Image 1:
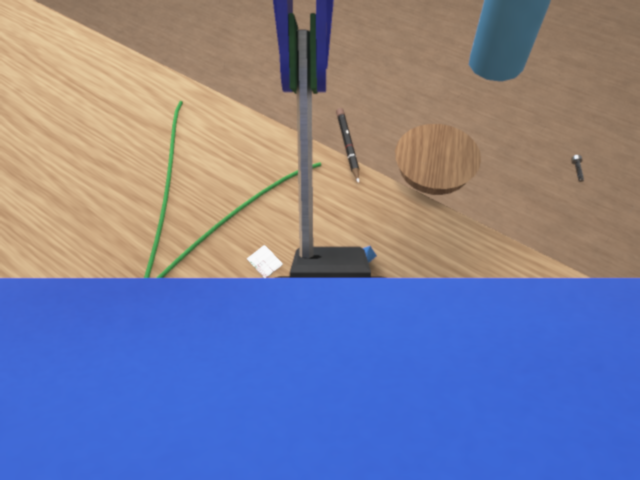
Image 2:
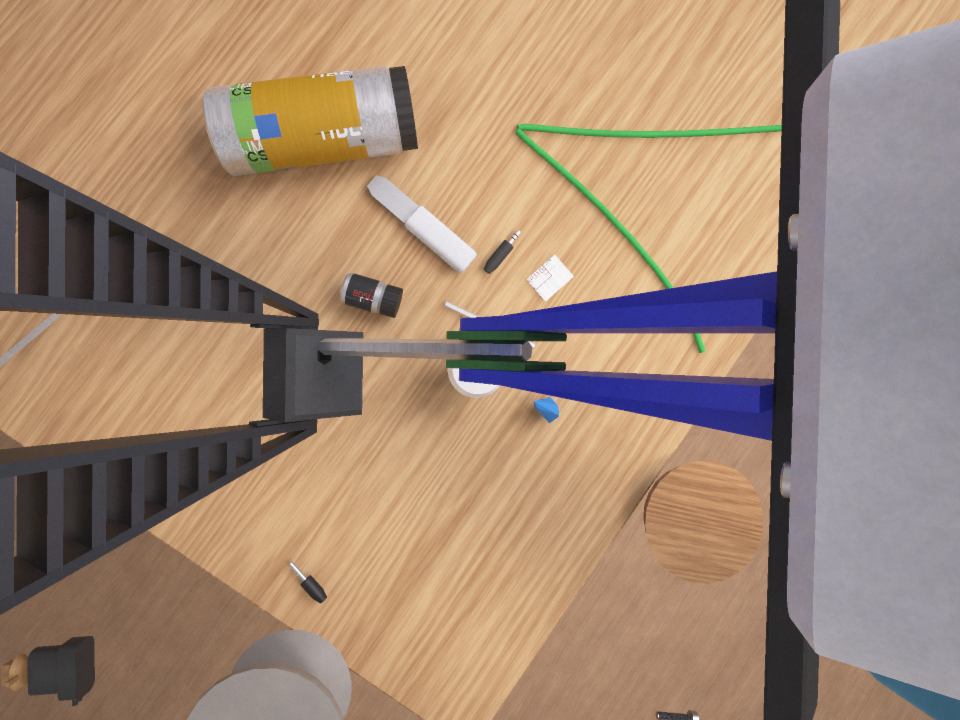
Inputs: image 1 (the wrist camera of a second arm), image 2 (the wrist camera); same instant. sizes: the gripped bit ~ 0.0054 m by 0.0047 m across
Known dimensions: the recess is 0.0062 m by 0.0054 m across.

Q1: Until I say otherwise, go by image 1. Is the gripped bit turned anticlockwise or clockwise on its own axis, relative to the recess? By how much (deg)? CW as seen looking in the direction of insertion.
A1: Clockwise, 4.1 degrees
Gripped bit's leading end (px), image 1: (306, 256)
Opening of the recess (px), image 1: (314, 256)
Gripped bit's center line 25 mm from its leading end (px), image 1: (305, 192)
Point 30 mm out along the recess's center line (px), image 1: (313, 179)
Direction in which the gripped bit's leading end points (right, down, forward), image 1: [0.00, 0.97, 0.24]
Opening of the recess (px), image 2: (324, 355)
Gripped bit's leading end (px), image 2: (324, 346)
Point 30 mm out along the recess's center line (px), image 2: (384, 357)
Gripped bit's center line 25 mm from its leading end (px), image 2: (373, 347)
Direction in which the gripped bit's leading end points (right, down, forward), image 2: [-0.77, -0.03, 0.64]
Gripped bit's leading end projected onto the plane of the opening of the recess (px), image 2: (324, 346)
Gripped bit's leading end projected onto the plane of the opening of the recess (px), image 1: (306, 257)
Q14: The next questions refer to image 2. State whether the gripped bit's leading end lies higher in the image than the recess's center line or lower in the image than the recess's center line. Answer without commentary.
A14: Higher
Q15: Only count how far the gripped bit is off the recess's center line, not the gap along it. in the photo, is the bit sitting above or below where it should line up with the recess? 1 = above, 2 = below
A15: 1
